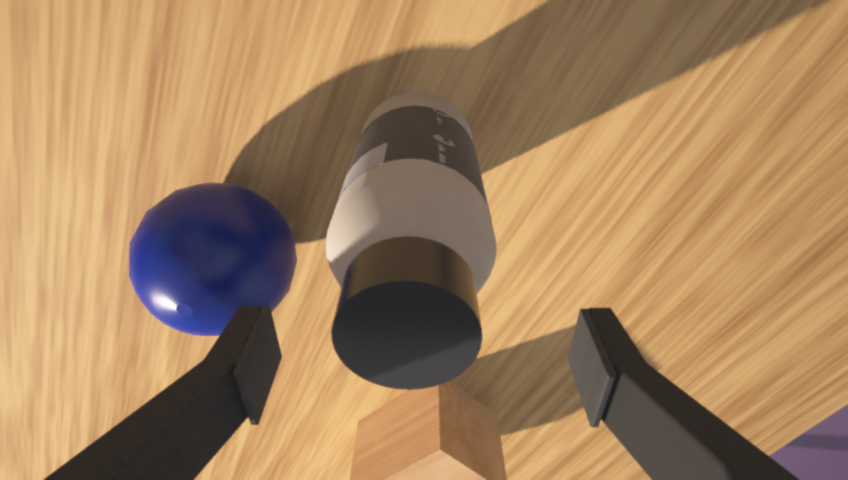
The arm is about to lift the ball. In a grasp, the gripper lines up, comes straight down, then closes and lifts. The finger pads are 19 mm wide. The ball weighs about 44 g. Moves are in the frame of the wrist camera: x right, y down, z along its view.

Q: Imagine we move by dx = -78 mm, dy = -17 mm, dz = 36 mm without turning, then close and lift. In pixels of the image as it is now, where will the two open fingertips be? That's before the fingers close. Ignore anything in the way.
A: (85, 262) and (314, 263)

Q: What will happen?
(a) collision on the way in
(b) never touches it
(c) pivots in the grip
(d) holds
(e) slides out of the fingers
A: d
